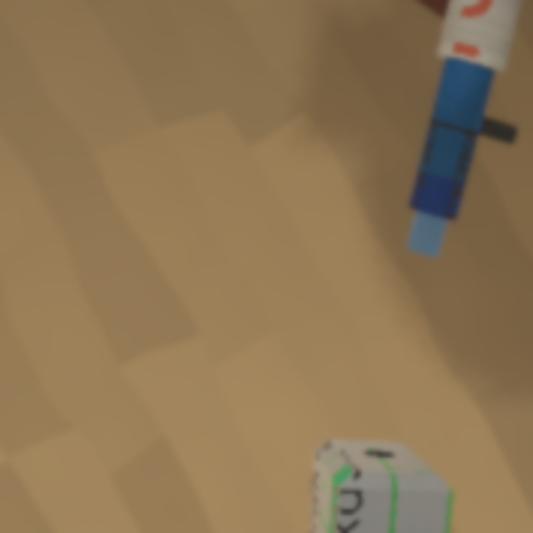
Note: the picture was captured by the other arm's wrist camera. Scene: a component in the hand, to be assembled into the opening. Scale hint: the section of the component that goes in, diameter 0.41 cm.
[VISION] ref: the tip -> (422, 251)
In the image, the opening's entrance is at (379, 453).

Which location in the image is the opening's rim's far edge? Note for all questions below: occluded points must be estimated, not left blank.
(379, 450)
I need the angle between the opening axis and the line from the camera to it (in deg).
79
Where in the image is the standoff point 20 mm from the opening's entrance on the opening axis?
(388, 299)
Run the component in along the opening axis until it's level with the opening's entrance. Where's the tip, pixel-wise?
(410, 453)
